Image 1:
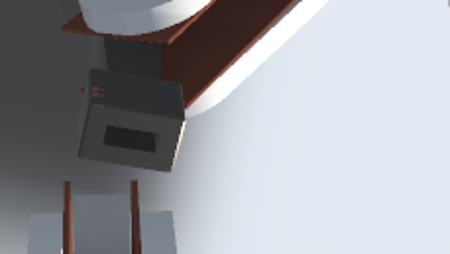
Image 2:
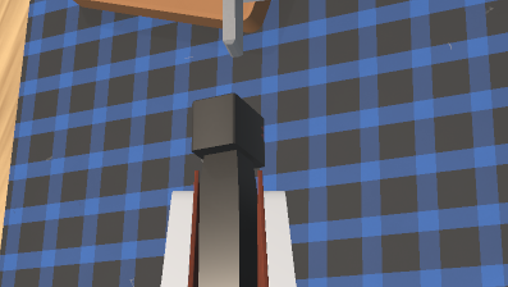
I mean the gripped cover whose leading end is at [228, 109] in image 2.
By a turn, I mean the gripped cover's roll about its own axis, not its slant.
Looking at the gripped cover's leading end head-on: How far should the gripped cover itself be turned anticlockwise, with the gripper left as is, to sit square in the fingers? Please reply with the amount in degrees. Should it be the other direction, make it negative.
26
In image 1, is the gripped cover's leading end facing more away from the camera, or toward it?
toward
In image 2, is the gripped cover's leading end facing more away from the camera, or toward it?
away
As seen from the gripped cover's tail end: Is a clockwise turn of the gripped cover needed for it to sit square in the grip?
yes
